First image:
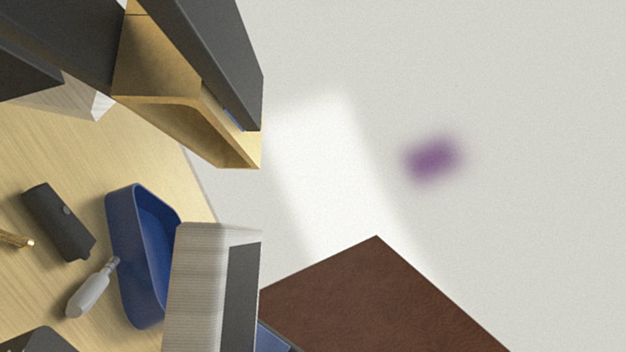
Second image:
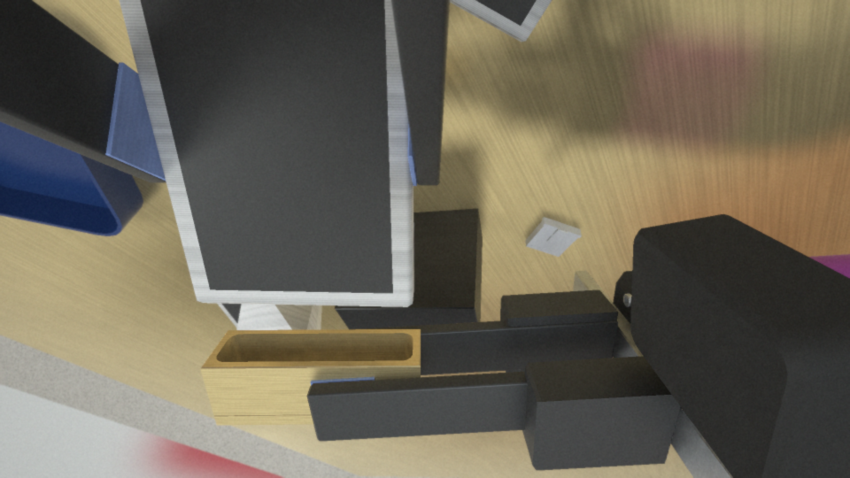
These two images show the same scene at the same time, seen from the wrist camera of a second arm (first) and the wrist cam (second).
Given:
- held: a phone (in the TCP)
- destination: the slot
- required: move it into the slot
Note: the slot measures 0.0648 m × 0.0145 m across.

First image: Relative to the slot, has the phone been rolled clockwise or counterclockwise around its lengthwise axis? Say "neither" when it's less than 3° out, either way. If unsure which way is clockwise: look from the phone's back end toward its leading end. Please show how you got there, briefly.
Across its leading end, its midline runs from (221, 225) to (247, 226)
Matched to the slot, that would run from (221, 225) to (246, 226)
So it's rolled about 2° clockwise
So: neither
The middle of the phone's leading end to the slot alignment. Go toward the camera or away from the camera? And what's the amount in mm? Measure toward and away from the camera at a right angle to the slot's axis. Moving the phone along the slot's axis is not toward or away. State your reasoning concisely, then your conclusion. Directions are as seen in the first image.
The first image: leading end at (234, 226), slot at (211, 146)
The second image: leading end at (308, 297), slot at (318, 346)
Let g be the gap along the axis, d the offset away from the first image's camera, and s the offset to the right in the first image
s ≈ 9.3 mm
In the first image it looks 23.7 mm out along the axis: 0.96 g + 0.27 d - 0.01 s = 23.7
In the second image it looks -0.8 mm across the axis (right is positive): -0.81 d - 0.59 s = -0.8
Solving: g = 26.4 mm, d = -5.8 mm
So: Away, 5.8 mm
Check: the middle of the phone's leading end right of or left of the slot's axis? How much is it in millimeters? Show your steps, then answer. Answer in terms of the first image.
Leading end at (234, 226), slot at (211, 146)
Gap along the axis ≈ 26.4 mm
Pushed straight in, it lands at (240, 144)
Its miss has a component of 29.2 px right
Scale that way ≈ 3.15 px/mm
Offset = 29.2 / 3.15 = 9.3 mm
So: Right, 9.3 mm
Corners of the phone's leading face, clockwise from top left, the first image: (183, 221), (220, 222), (260, 228), (241, 227)
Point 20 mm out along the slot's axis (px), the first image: (205, 205)
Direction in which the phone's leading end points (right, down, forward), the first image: [0.04, -0.98, 0.20]
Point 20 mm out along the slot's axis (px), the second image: (311, 296)
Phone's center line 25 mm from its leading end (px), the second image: (298, 216)
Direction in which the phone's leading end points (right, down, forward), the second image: [-0.01, 0.92, 0.39]
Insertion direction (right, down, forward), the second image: [0.00, 0.92, 0.40]
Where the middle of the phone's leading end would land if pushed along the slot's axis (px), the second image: (318, 368)
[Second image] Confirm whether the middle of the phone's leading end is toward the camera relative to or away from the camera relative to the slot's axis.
Toward
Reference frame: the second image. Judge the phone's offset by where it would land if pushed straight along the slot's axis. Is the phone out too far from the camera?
No
